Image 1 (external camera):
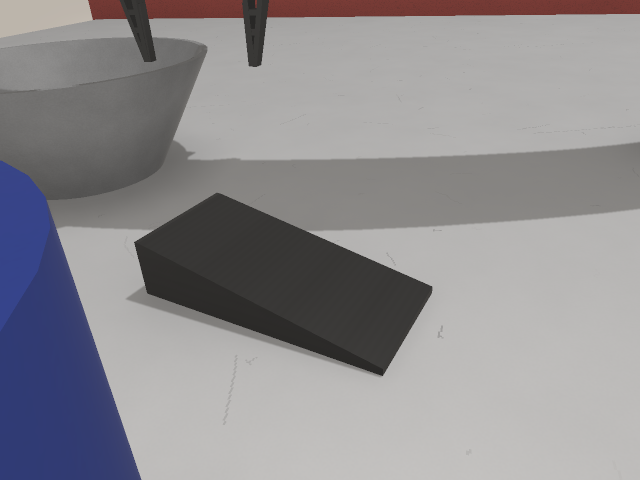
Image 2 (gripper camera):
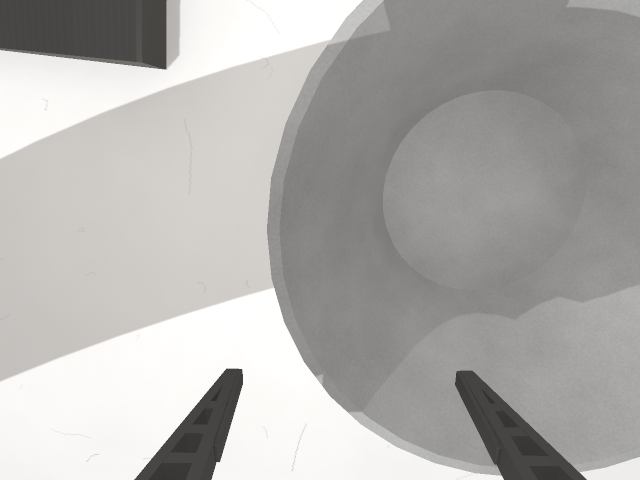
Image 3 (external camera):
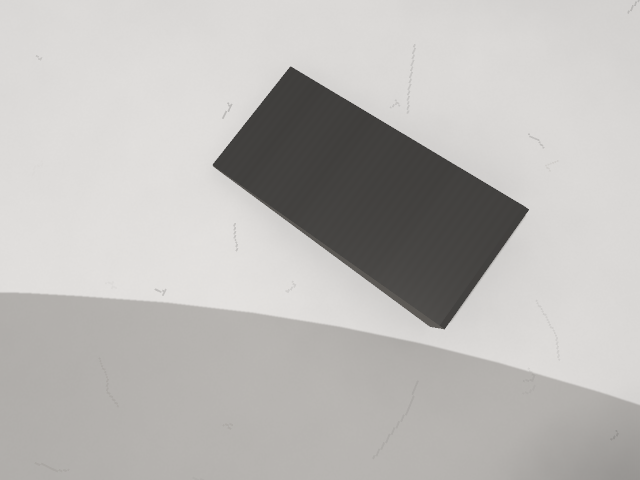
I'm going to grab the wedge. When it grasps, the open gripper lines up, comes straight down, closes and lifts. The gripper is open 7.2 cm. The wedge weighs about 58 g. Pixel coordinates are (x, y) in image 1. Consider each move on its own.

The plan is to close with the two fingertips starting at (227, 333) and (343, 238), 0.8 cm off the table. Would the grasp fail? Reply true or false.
false

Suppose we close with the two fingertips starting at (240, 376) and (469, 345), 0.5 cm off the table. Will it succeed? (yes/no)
no

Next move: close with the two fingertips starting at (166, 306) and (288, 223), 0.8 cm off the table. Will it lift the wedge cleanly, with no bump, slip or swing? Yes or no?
Yes

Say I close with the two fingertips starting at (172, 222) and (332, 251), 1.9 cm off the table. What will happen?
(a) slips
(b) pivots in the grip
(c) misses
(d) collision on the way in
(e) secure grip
a

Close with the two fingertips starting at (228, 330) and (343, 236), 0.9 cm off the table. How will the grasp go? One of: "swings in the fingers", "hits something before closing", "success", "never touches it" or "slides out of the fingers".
success

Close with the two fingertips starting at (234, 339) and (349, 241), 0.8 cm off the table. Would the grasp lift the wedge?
Yes.

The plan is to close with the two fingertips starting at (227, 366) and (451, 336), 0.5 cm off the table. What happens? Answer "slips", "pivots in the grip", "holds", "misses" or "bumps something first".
slips

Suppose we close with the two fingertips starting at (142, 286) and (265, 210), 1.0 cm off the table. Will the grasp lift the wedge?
Yes

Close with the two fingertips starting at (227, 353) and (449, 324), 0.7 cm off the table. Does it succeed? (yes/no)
no

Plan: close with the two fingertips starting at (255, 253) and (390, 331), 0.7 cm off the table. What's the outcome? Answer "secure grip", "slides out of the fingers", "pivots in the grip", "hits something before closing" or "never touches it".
hits something before closing
